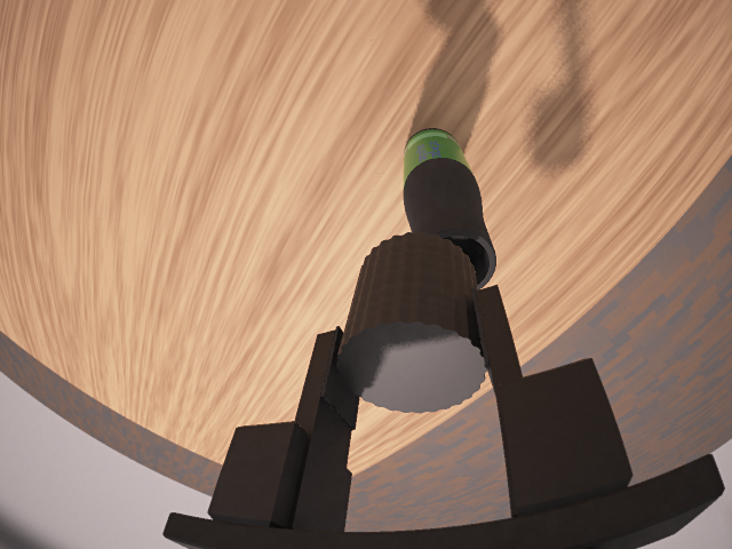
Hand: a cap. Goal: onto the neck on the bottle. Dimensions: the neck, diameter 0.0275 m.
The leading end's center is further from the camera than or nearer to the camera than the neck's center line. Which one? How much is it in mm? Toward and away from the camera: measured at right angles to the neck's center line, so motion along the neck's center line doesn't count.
nearer, 6.7 mm
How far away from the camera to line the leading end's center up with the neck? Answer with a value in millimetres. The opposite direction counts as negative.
+6.7
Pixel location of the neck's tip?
(455,266)
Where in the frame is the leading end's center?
(417,282)
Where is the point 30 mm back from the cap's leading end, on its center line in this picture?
(411,368)
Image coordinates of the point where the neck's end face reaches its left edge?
(414,270)
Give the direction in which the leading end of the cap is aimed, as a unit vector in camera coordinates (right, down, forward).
[0.15, -0.61, 0.78]
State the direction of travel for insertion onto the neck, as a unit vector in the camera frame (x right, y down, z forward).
[0.10, -0.59, 0.80]
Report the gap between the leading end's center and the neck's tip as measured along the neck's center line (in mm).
15.1 mm
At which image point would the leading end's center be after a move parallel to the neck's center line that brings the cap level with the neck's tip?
(416,253)
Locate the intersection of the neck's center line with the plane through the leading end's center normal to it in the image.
(460,296)
